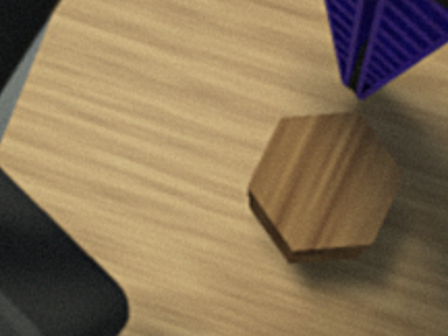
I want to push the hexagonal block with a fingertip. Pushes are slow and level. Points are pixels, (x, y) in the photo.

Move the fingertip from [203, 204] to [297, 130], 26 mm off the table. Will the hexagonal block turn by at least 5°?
Yes.
